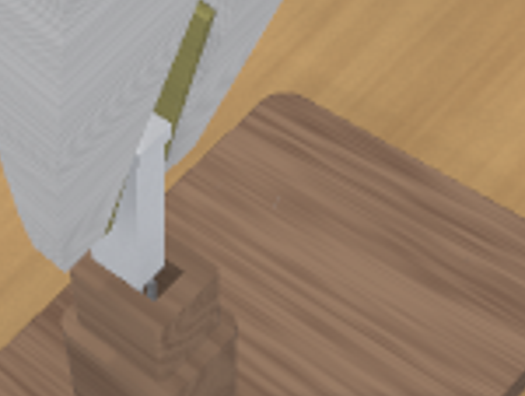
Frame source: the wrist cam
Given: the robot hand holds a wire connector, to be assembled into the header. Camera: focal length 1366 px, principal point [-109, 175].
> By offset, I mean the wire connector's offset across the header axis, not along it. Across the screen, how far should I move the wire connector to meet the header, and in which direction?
1.6 mm to the right
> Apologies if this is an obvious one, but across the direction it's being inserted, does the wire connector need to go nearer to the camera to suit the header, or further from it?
nearer
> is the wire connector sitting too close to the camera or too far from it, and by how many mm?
too far from the camera, 0.7 mm
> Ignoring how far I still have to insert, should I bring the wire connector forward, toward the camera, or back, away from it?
I should bring it forward.
